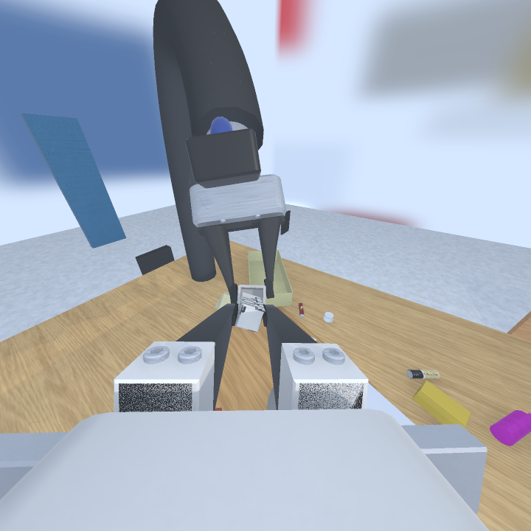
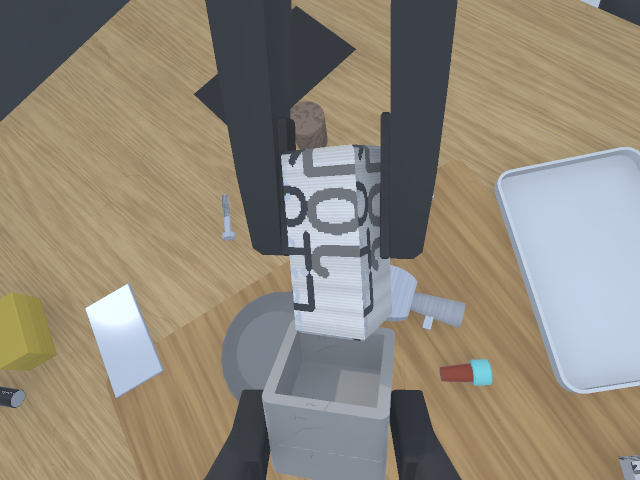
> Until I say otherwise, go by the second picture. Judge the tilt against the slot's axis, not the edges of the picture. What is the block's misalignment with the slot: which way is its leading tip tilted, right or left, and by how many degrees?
Right, 2 degrees

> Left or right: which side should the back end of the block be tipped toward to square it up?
Right

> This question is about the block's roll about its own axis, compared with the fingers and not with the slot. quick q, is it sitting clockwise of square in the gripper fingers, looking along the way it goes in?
yes

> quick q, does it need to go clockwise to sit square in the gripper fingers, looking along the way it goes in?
no

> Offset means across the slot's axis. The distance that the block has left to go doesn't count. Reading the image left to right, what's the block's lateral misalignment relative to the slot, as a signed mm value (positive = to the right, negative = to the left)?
+2.9 mm

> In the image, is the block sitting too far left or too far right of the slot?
Right

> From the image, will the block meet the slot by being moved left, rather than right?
Yes

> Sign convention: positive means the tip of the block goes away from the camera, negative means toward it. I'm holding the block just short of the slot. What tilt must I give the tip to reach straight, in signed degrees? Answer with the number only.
20

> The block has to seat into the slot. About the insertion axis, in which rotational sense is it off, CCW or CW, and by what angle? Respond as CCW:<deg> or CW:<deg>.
CW:16

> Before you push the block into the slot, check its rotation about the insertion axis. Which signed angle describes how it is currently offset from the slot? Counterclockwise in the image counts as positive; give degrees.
-16°

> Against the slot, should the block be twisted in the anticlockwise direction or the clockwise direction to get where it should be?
anticlockwise

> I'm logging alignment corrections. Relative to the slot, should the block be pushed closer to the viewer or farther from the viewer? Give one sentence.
It should be pushed closer to the viewer.
